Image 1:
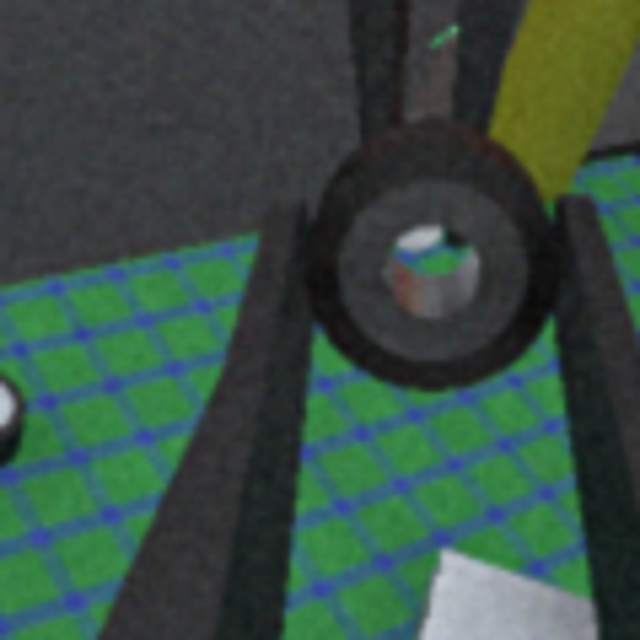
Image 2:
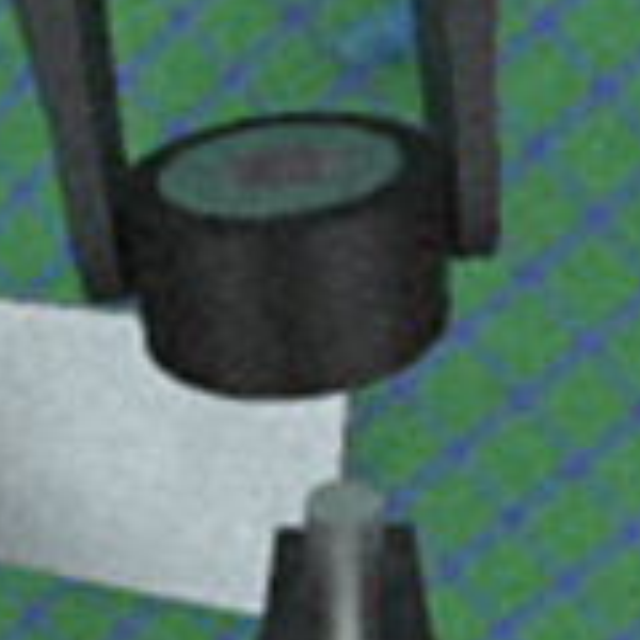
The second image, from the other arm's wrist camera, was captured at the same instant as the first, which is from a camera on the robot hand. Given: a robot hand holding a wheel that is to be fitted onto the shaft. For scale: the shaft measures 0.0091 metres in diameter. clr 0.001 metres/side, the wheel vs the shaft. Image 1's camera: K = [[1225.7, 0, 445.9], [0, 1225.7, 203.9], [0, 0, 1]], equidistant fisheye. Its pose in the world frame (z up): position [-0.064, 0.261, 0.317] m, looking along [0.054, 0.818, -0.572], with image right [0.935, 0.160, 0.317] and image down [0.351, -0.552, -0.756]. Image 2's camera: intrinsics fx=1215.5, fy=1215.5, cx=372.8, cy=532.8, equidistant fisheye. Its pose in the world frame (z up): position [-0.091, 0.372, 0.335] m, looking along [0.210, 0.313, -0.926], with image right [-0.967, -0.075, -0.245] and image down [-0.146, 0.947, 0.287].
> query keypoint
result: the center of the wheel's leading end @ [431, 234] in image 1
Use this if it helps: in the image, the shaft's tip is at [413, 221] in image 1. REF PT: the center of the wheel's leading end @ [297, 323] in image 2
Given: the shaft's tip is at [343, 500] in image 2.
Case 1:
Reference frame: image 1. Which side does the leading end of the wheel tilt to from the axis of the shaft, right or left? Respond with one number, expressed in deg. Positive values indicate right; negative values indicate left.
-3
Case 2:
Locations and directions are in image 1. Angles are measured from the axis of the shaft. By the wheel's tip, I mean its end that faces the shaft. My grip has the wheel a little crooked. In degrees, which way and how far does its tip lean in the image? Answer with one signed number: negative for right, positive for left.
3°
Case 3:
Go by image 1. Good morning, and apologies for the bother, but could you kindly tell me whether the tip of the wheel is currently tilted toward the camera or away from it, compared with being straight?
Away
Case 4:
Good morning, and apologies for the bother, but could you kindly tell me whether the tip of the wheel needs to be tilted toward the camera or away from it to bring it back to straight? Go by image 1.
Toward
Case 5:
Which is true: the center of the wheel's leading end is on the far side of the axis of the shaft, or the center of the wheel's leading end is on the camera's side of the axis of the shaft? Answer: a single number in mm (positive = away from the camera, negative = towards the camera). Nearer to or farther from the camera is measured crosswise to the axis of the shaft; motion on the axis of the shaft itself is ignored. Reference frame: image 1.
-8
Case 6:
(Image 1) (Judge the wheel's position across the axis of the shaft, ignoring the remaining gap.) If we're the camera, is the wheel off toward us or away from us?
toward us
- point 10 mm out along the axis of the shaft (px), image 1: [407, 243]
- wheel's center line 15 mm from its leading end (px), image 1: [432, 268]
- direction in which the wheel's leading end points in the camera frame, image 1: [-0.02, -0.24, 0.97]
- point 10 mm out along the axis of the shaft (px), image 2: [341, 425]
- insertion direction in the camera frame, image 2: [0.00, 0.82, 0.58]
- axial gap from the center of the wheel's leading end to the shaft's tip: 26 mm
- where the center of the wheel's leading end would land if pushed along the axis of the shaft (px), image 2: [305, 537]
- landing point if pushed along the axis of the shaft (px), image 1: [443, 179]
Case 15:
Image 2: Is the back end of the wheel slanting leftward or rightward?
It slants leftward.
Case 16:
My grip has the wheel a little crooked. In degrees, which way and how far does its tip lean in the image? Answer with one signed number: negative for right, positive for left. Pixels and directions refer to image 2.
-4°
